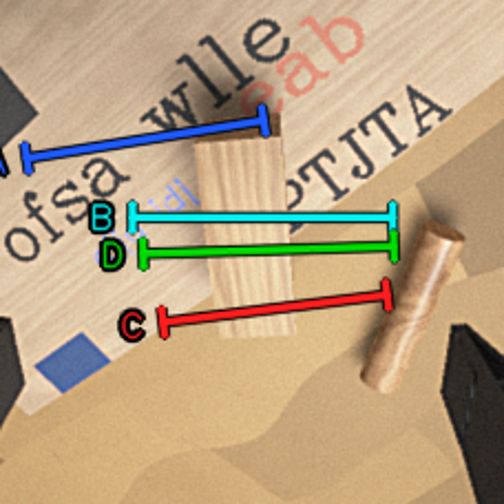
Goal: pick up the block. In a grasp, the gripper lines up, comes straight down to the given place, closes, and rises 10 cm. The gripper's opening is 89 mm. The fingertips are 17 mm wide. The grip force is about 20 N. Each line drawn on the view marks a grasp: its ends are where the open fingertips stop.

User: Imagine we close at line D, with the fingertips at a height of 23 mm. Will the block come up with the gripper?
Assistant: Yes
